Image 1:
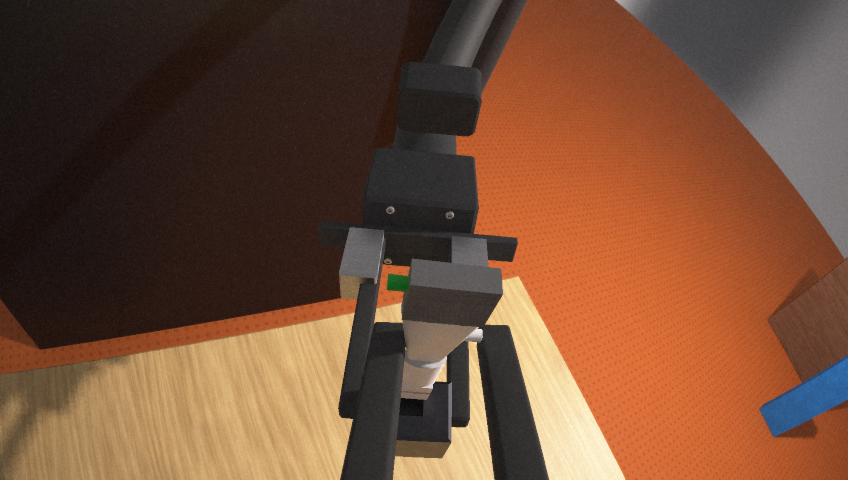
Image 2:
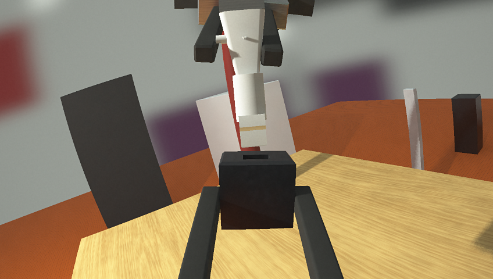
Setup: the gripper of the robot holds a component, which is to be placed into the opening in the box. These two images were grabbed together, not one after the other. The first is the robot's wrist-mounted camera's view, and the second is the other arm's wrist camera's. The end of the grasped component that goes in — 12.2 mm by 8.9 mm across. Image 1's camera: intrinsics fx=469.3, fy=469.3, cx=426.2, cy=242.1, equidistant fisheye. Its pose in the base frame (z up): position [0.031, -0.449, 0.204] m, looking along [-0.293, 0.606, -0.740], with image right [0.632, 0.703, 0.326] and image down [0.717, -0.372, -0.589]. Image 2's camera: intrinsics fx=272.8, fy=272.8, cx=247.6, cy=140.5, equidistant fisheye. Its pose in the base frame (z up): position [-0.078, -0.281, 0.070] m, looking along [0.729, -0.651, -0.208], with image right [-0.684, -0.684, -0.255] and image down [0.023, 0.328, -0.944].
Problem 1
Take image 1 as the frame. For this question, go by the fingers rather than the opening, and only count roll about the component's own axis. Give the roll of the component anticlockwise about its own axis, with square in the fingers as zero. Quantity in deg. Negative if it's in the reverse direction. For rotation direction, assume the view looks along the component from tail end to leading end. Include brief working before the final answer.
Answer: Across its leading end, its midline runs from (396, 387) to (425, 389)
Square in the fingers, that would run from (396, 387) to (425, 389)
So it's rolled about 0°
Answer: 0
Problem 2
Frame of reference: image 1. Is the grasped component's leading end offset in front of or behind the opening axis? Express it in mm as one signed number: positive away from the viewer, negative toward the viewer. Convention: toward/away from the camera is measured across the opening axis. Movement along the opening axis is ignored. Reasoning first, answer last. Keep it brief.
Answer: Image 1: leading end at (411, 388), opening at (406, 403)
Image 2: leading end at (253, 145), opening at (256, 156)
Let g be the gap along the axis, d the offset away from image 1's camera, and s the offset to the right in image 1
s ≈ 1.0 mm
In image 1 it looks 6.0 mm out along the axis: 0.3 g + 0.95 d - 0.01 s = 6.0
In image 2 it looks 5.7 mm out along the axis: 0.97 g - 0.23 d + 0.01 s = 5.7
Solving: g = 6.9 mm, d = 4.2 mm
Answer: 4.2
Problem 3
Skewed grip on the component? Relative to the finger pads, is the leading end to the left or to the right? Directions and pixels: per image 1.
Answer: Left
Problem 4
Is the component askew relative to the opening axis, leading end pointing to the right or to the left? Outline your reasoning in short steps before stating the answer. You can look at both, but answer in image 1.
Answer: Leading end at (411, 388)
50 mm back along its center line: (433, 335)
If it were straight, that would be at (419, 332)
The difference has a component of 14.2 px to the right
At about 3.44 px/mm, that's 14.2 / 3.44 = 4.1 mm
Its tail end leans asin(4.1 / 50) = 5° that way, so its leading end points to the left
Answer: Left
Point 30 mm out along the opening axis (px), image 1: (409, 376)
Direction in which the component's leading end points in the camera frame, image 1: [-0.16, 0.58, 0.80]
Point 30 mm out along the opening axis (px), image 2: (256, 97)
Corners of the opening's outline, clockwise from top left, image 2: (242, 154), (268, 154), (270, 158), (243, 159)
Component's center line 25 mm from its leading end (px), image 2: (249, 93)
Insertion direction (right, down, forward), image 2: [0.01, 0.98, 0.18]
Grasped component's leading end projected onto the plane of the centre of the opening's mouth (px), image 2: (253, 158)
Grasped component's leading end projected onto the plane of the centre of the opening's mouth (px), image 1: (410, 393)
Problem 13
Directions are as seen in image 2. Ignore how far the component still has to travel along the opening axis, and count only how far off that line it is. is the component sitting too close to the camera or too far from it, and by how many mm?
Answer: too close to the camera, 4.1 mm
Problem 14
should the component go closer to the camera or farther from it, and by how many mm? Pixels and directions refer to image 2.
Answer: farther from the camera, 4.1 mm
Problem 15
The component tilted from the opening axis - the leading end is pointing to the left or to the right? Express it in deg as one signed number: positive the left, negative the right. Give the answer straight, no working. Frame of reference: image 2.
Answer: -5
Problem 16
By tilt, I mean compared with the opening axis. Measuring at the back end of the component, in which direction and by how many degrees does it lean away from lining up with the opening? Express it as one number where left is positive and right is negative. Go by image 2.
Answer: +5°
